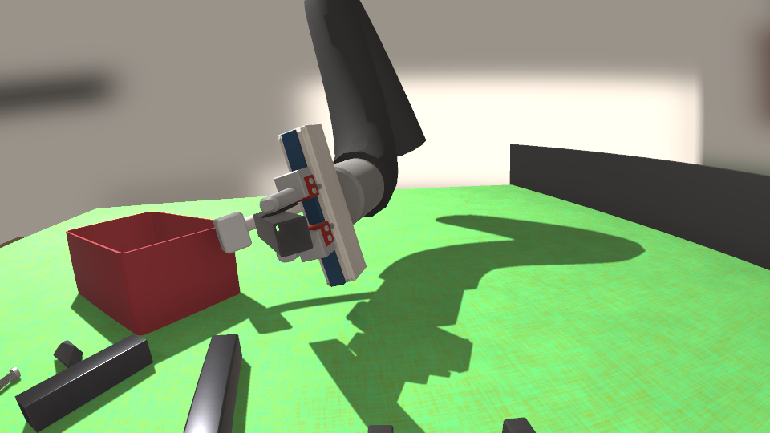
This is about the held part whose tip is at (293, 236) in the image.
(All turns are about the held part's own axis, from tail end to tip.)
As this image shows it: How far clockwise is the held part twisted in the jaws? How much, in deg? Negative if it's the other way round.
5
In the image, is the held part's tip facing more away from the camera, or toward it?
toward
